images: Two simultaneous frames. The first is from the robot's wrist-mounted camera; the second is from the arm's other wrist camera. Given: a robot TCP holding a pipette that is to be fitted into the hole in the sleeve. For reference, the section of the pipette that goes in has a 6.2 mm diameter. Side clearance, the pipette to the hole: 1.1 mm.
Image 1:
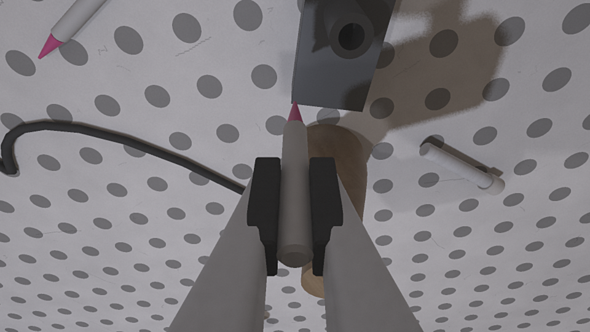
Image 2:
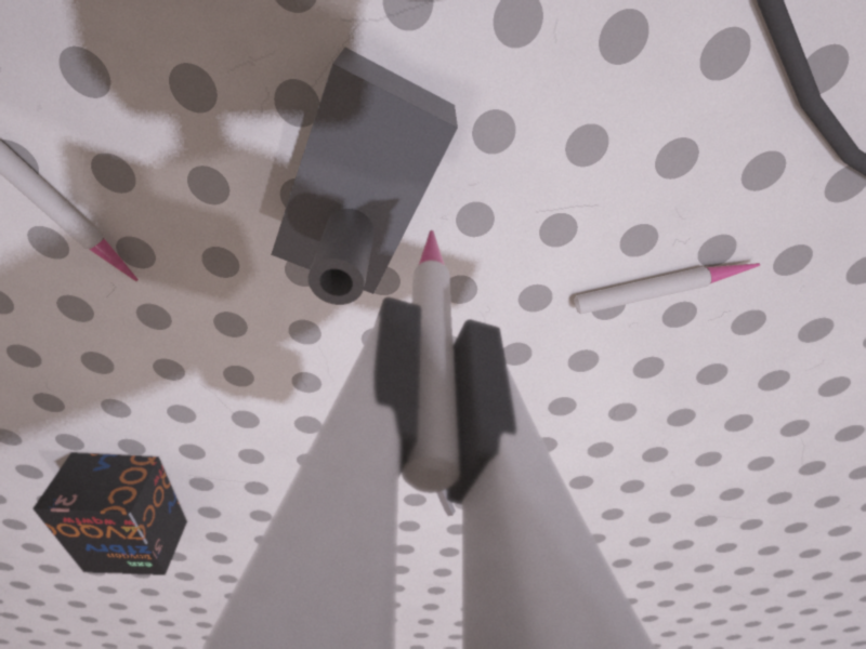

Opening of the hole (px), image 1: (351, 37)
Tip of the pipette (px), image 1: (295, 102)
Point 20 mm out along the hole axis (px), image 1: (362, 59)
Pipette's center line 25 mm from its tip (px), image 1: (295, 142)
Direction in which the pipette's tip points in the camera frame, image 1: [0.00, -0.63, 0.78]
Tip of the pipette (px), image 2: (431, 232)
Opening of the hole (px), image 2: (336, 282)
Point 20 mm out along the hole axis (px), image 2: (322, 333)
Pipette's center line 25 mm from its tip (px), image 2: (431, 295)
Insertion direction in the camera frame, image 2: [0.00, -0.63, 0.78]
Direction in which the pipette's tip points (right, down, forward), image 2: [0.00, -0.63, 0.78]
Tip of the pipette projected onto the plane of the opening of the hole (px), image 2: (431, 228)
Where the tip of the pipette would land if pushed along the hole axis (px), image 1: (295, 100)

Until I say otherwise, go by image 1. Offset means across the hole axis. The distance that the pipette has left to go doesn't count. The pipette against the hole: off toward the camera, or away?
away

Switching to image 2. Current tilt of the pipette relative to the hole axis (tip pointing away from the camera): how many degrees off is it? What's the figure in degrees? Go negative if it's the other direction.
0

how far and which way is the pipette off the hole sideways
20.6 mm right

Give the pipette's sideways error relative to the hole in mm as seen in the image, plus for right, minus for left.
+20.6 mm
